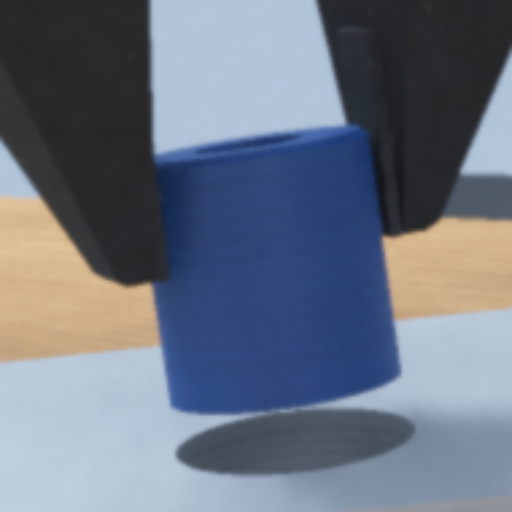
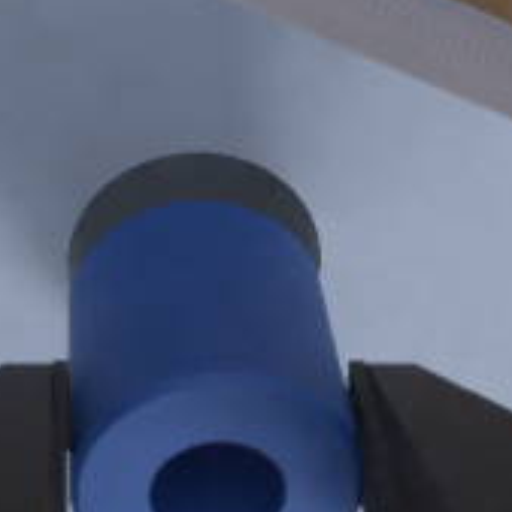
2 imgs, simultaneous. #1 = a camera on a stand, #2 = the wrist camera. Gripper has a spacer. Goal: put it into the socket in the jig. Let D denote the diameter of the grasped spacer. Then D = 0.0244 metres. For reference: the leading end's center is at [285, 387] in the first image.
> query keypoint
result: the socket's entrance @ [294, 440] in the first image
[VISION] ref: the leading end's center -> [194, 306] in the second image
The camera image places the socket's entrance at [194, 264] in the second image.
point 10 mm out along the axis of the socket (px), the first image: [283, 347]
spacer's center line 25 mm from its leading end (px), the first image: [249, 151]
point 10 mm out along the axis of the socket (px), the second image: [201, 320]
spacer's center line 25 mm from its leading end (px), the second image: [216, 487]
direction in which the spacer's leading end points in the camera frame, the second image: [-0.01, -0.48, 0.88]
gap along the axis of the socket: 5.4 mm
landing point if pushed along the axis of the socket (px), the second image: [190, 277]
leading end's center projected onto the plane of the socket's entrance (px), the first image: [291, 436]
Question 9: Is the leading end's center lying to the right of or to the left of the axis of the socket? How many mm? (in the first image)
left, 0.3 mm
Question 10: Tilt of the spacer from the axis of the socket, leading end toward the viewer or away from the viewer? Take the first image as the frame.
toward
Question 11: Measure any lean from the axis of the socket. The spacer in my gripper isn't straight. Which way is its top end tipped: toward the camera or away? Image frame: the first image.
Away from the camera.
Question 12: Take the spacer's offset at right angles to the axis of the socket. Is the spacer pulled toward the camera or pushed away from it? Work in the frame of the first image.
pushed
